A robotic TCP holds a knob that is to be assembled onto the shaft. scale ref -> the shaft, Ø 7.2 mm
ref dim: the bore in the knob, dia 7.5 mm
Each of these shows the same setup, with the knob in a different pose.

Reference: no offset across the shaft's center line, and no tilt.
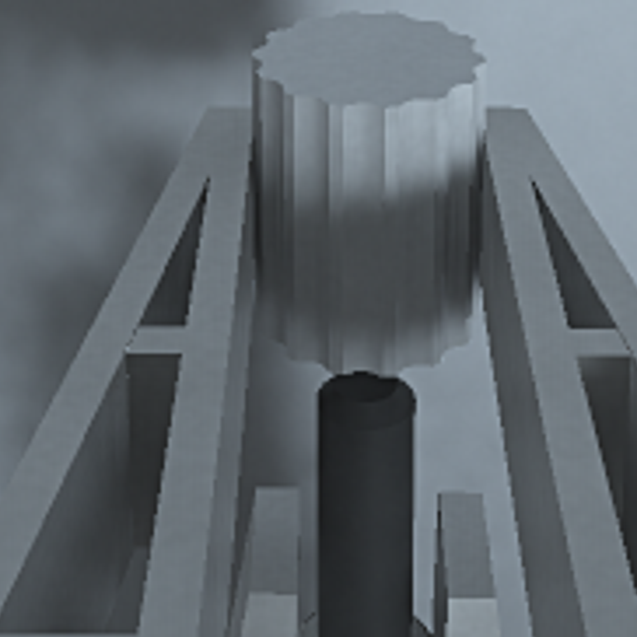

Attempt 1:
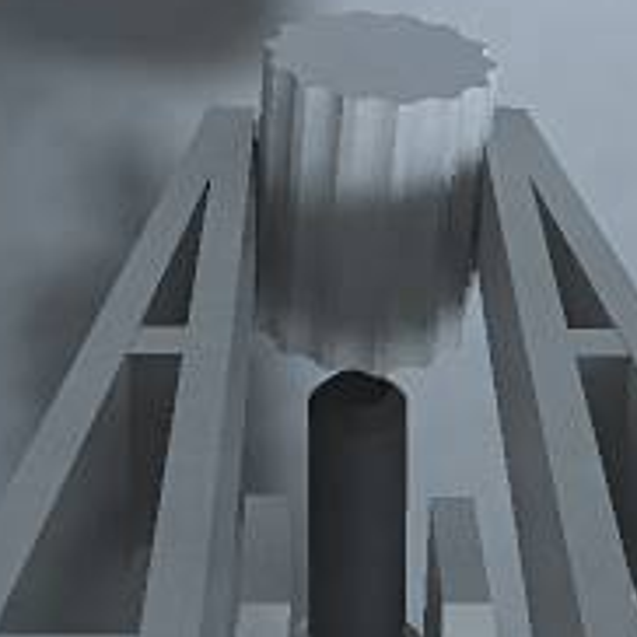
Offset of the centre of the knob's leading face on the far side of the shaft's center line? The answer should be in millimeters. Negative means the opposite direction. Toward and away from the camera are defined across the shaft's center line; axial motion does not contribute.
1.3

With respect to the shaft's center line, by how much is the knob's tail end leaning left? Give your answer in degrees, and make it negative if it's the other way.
-4.3

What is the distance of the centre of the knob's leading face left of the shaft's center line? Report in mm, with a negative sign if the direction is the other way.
0.0

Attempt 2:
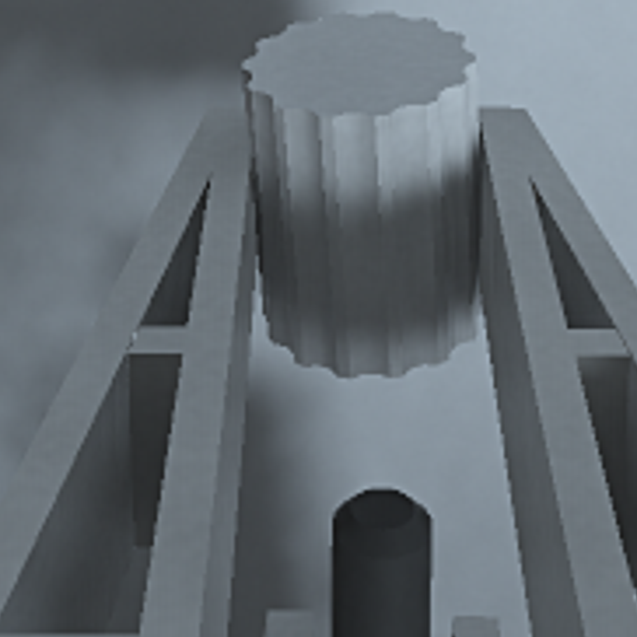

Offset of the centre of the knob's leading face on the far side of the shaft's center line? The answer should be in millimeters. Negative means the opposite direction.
3.8

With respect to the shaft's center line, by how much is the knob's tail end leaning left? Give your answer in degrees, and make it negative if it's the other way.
3.8

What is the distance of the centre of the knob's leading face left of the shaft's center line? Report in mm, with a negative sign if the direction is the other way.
0.9

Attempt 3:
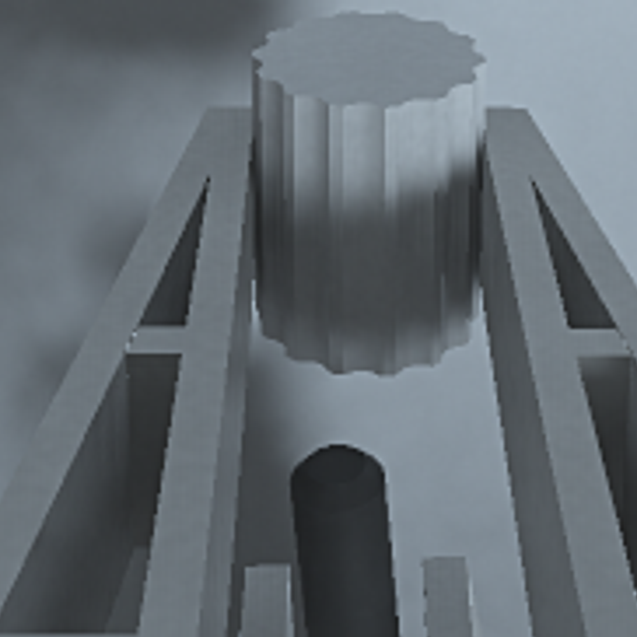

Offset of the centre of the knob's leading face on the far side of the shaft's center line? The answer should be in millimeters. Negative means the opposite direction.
-2.0

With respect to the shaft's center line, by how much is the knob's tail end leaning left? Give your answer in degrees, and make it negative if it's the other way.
-5.0

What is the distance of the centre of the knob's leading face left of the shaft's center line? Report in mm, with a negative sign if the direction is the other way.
-3.3

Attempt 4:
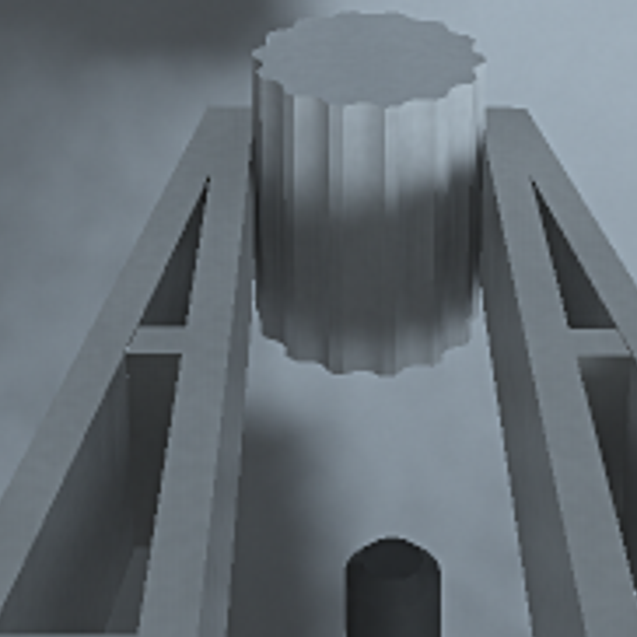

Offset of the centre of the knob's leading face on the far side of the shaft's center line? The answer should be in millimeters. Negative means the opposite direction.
0.0

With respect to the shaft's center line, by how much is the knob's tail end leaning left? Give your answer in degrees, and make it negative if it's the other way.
-1.1

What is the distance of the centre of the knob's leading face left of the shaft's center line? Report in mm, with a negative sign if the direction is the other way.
1.6

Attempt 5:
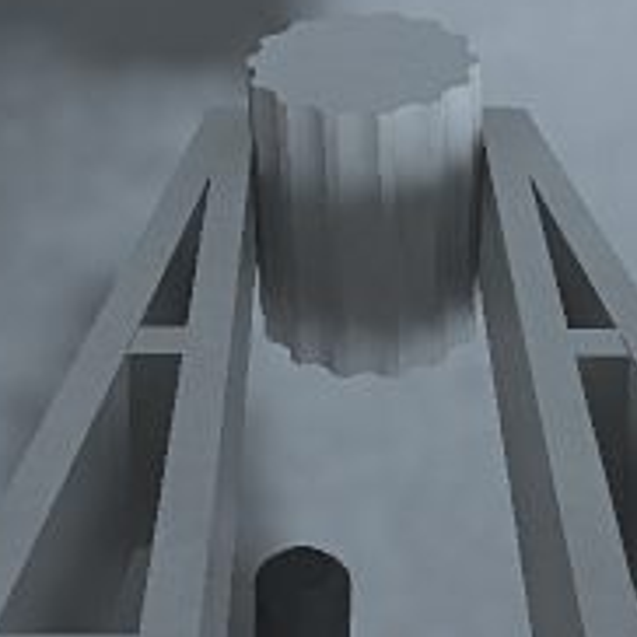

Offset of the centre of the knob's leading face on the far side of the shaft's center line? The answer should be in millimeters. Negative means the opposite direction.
2.6

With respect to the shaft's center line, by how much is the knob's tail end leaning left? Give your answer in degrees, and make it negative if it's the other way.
2.9

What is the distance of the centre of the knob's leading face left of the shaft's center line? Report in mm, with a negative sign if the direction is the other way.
-4.7

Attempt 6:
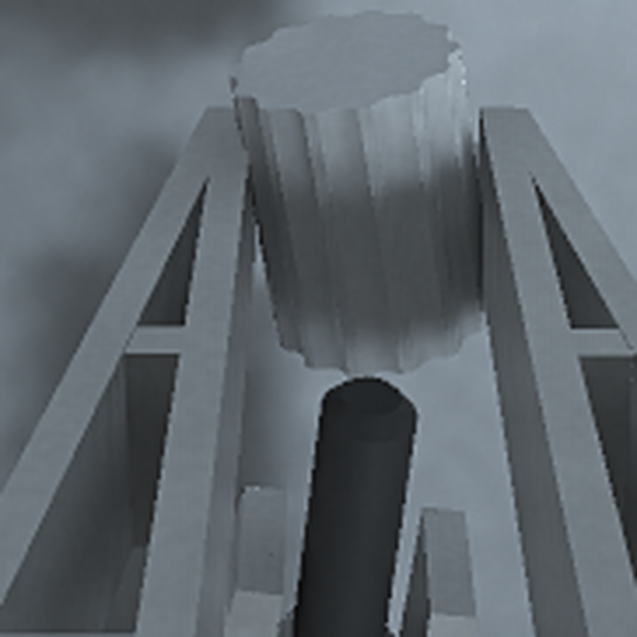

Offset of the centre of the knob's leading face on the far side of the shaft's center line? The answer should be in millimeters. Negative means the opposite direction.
-1.3

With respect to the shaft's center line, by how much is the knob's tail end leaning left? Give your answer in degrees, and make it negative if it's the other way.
15.0

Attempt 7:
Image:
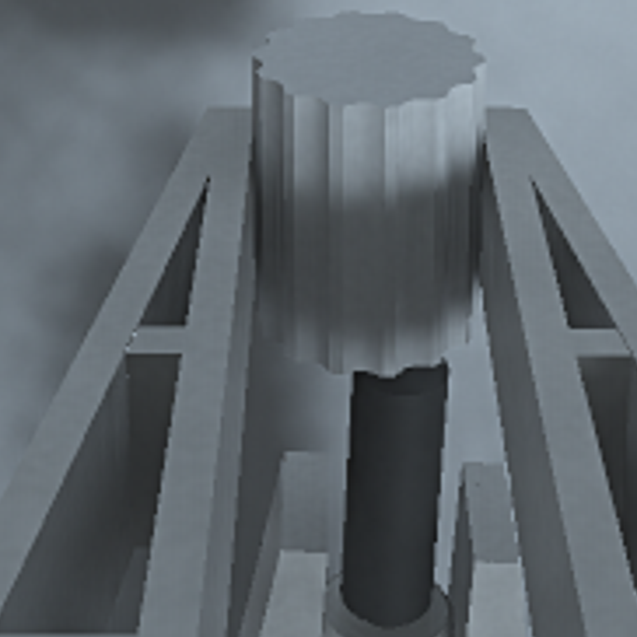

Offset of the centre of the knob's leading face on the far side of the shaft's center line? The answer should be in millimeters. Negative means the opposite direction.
-3.8

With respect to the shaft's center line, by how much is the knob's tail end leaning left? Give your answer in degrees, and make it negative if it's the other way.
2.5

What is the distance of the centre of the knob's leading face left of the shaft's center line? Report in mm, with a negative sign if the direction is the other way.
2.7
